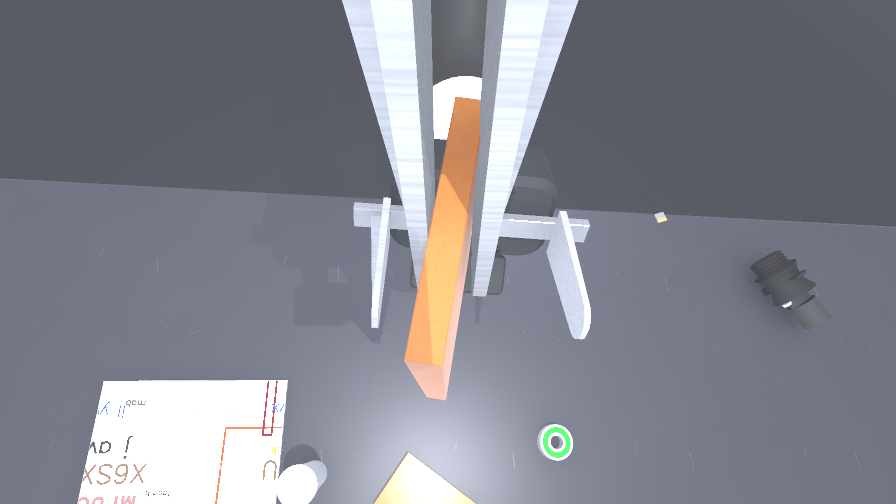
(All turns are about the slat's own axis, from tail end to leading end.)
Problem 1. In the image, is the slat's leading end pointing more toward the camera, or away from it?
Away
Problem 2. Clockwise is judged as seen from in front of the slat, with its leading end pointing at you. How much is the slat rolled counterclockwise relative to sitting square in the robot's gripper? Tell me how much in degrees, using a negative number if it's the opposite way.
+8
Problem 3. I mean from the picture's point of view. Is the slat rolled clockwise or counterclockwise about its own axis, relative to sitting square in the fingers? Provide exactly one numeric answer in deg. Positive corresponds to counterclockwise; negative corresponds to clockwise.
-8
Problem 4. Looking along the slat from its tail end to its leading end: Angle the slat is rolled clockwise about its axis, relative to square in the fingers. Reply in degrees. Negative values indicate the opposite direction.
+8
